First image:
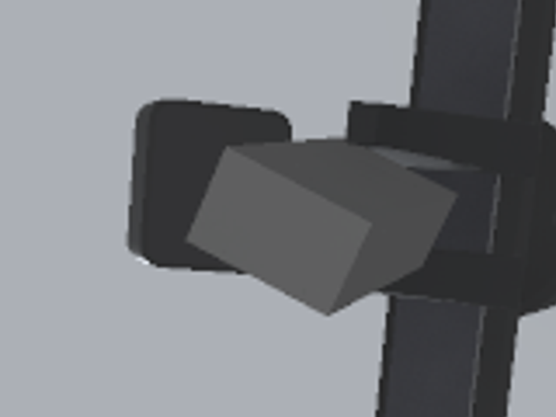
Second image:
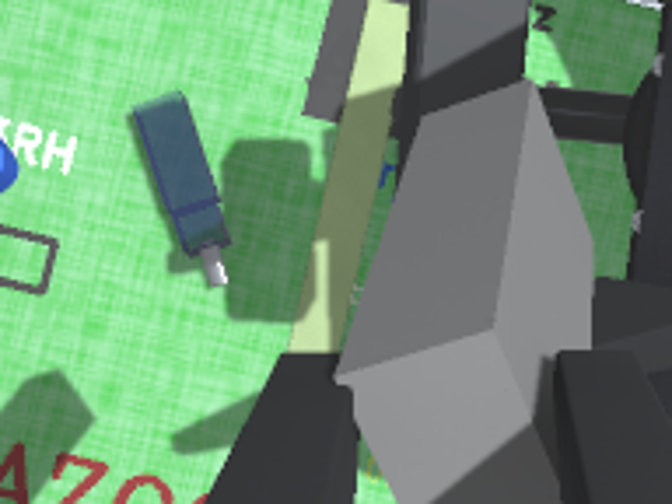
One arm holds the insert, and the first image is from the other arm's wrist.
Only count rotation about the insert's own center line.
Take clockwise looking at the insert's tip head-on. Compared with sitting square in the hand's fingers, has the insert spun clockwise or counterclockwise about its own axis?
clockwise

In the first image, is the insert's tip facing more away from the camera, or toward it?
toward
